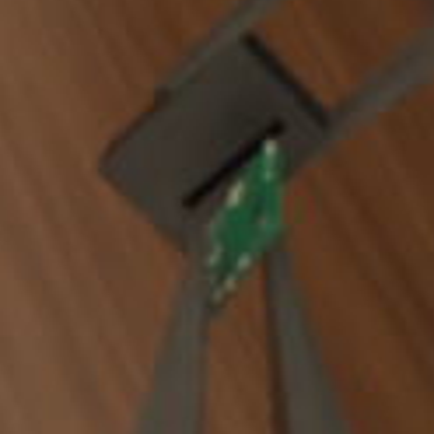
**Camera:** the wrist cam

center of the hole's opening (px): (232, 167)
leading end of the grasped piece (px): (235, 197)
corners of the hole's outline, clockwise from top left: (180, 203), (278, 120), (287, 130), (189, 213)
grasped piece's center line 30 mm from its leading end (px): (230, 280)
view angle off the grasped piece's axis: 24 degrees
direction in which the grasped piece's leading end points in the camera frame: [0.05, -0.44, 0.90]
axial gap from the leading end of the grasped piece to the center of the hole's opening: 0.0086 m
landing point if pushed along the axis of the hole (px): (238, 178)
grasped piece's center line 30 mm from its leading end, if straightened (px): (224, 274)
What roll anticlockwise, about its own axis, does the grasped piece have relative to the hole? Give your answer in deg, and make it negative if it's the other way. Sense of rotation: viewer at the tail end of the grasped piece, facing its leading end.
+14
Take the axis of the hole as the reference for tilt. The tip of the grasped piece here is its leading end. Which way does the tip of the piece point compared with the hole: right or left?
Left
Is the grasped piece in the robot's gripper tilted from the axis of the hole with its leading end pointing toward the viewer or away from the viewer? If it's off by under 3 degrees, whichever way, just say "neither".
neither
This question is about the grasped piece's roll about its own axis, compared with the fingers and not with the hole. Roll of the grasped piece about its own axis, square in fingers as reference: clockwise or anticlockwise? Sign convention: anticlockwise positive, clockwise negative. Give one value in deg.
-32
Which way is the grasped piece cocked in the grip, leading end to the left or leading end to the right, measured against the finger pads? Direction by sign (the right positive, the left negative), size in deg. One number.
+2
